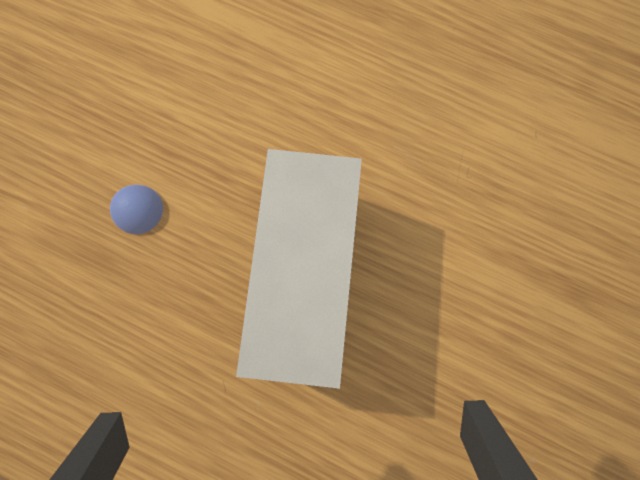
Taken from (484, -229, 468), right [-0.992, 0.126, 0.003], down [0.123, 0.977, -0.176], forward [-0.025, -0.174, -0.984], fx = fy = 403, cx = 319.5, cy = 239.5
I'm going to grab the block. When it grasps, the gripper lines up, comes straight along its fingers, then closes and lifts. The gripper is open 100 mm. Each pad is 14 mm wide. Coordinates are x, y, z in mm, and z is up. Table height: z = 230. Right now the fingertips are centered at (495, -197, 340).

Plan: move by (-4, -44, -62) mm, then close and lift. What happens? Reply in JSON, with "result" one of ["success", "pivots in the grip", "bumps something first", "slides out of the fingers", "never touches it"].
{"result": "success"}

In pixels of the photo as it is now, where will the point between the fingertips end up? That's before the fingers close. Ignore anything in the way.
(300, 287)

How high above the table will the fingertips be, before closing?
48 mm

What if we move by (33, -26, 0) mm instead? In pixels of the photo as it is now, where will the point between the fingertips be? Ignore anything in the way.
(178, 350)

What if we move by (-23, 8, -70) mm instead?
(353, 394)

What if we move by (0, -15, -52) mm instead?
(297, 355)
